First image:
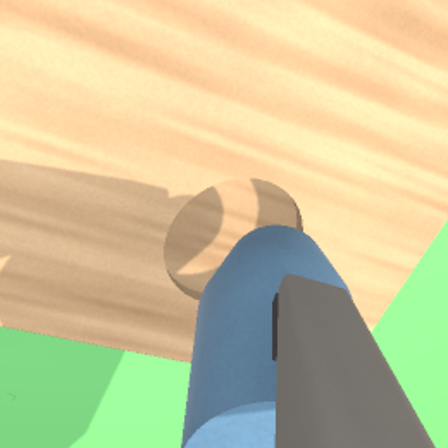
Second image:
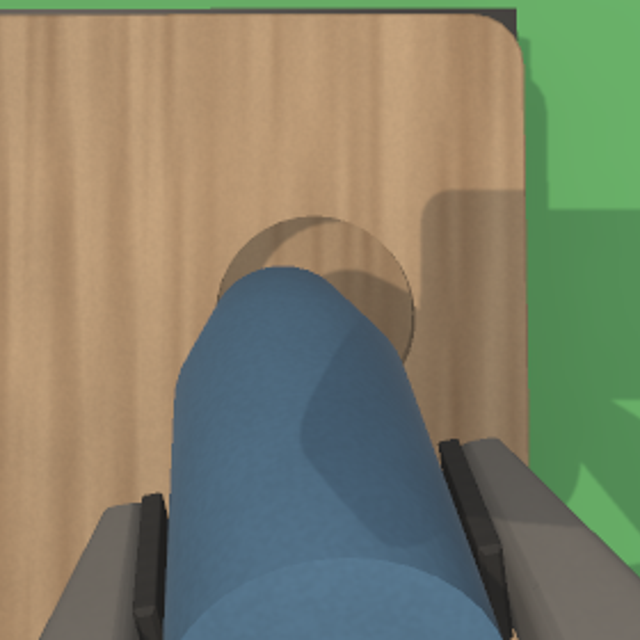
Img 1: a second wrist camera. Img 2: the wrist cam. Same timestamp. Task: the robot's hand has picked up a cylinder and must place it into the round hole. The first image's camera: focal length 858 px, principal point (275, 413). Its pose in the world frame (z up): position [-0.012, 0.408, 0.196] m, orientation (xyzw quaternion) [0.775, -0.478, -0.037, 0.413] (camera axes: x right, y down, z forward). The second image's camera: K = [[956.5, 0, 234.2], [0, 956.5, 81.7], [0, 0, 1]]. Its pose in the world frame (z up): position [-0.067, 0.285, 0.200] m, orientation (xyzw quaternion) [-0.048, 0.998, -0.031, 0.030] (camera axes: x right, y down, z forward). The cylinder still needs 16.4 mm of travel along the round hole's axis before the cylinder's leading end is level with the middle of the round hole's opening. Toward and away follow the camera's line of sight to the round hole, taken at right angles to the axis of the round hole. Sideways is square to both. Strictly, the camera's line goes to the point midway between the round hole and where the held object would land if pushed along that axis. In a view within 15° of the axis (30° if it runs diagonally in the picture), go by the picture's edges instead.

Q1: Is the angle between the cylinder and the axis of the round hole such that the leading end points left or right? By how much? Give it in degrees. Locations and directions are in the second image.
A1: 5 deg left
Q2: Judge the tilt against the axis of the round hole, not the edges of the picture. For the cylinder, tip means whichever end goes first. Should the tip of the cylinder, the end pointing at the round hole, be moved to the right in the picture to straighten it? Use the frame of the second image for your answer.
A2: Yes
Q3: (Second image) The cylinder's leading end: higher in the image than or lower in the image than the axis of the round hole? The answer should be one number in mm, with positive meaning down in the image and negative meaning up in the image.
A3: -1.1
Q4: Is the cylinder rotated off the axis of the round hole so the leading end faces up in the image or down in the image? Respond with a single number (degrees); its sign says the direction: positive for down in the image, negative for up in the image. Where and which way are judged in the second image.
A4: -20
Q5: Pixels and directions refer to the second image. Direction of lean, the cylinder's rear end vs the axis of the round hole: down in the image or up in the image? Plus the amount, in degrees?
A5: 20 deg down
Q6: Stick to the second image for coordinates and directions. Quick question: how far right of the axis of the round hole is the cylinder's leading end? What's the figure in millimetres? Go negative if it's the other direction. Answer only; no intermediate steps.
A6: -5.2
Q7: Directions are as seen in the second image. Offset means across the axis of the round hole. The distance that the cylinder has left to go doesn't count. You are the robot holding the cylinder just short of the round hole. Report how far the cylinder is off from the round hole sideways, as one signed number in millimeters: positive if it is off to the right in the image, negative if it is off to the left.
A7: -5.2 mm
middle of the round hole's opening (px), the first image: (234, 244)
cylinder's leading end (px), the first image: (276, 269)
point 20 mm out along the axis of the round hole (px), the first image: (265, 299)
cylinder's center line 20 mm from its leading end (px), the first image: (276, 327)
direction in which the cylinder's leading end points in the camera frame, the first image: [0.00, -0.65, 0.76]
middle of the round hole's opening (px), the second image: (314, 316)
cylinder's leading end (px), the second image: (280, 329)
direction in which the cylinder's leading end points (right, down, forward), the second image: [-0.03, -0.28, 0.96]
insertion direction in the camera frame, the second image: [0.06, 0.06, 1.00]
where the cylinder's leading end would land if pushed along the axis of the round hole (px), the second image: (281, 309)
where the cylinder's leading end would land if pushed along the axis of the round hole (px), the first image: (250, 225)
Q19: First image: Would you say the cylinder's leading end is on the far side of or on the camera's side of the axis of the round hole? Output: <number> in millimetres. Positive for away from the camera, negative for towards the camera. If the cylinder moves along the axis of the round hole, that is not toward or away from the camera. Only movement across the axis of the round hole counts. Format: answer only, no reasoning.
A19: -2.3
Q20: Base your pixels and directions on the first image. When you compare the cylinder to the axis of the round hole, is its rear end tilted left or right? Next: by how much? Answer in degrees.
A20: 16 deg left
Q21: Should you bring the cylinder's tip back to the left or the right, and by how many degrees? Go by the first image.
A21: The left, 16°
